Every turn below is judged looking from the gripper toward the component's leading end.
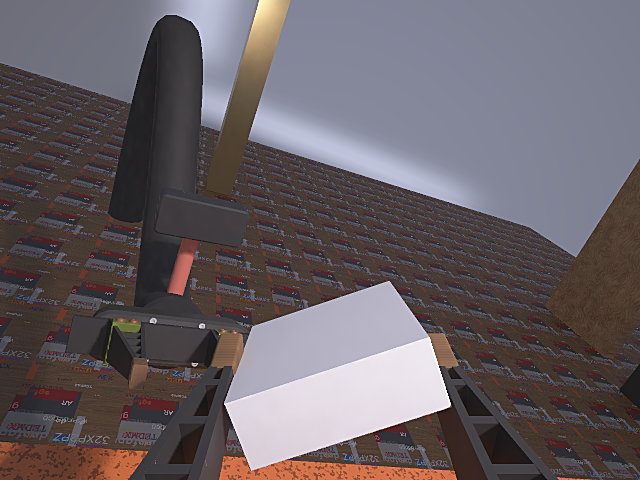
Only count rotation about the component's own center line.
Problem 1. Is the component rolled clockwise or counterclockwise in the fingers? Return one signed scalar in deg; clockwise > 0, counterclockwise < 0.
-19
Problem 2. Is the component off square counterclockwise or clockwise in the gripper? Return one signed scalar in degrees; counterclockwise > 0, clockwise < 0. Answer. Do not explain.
19
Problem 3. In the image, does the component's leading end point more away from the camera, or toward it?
Away
